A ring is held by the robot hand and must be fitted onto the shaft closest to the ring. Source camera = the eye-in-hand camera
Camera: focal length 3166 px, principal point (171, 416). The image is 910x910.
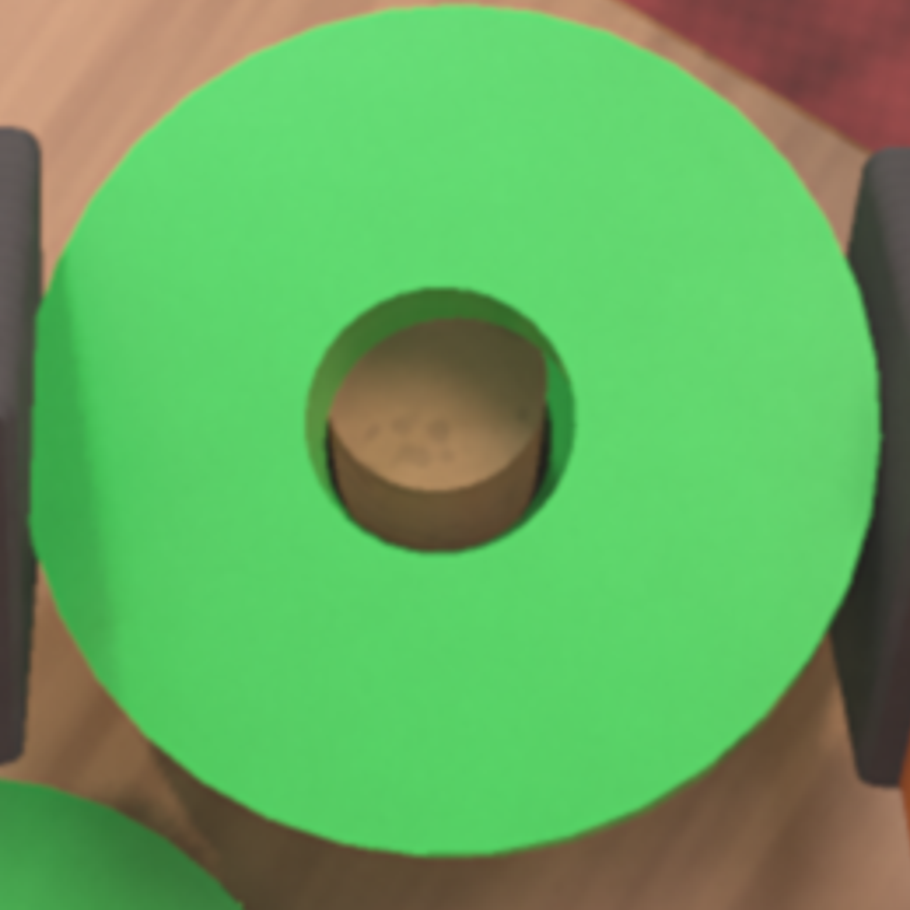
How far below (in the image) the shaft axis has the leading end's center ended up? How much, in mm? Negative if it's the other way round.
3.8

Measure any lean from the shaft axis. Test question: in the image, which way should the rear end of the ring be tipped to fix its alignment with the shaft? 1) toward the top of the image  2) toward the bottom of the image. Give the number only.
1

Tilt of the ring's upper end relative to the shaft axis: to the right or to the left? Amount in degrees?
Left, 5°

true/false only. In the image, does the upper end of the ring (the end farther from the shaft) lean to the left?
true

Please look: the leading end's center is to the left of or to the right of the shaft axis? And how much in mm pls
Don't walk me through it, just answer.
Right, 0.8 mm

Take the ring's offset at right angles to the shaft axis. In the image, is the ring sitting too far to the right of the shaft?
Yes
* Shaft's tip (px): (435, 380)
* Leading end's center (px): (453, 444)
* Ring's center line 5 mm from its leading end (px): (444, 428)
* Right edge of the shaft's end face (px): (547, 378)
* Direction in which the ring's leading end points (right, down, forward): [0.17, 0.16, 0.97]
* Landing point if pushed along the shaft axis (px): (453, 455)
